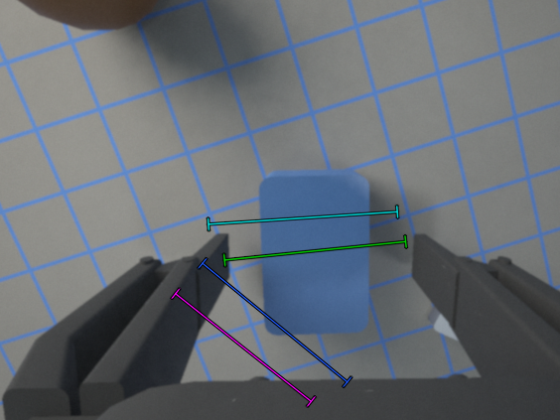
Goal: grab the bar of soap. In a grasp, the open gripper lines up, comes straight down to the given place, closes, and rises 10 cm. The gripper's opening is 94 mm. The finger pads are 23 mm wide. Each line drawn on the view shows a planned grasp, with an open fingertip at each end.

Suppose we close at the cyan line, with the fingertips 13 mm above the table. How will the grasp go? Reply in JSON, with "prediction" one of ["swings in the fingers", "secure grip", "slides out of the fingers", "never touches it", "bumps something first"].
{"prediction": "secure grip"}
